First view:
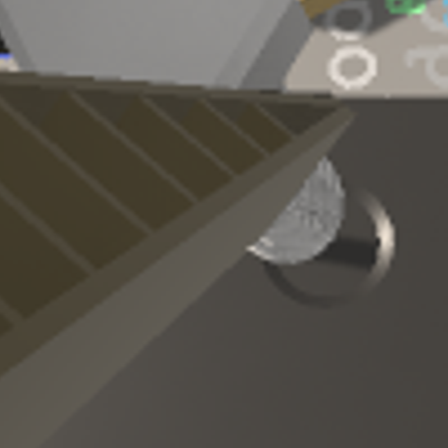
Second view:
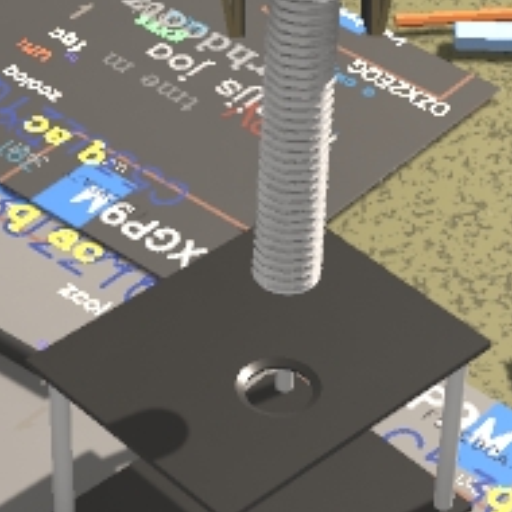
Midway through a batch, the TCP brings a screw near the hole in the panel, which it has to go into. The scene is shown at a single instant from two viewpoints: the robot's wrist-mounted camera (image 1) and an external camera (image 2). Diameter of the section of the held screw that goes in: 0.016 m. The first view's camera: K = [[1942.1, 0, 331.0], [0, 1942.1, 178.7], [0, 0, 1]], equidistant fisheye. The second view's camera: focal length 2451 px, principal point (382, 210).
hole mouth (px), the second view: (278, 386)
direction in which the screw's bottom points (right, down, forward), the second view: [-0.08, 0.81, 0.59]
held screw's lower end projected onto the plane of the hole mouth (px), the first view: (306, 255)
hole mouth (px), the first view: (326, 242)
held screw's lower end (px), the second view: (286, 275)
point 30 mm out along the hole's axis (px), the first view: (310, 195)
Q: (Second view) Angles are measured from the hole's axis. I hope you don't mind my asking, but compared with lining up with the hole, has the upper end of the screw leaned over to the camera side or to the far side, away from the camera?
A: Far side
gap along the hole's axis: 32 mm
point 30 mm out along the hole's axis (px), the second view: (282, 291)
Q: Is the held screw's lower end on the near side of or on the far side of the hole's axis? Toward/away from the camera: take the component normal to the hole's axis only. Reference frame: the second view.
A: far side
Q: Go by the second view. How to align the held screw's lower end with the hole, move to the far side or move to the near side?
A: near side
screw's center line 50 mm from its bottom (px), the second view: (298, 92)
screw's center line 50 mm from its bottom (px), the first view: (222, 115)
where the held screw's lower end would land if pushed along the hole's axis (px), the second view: (281, 376)
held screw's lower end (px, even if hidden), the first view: (287, 207)
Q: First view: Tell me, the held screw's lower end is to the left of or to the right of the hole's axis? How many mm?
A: left, 3 mm
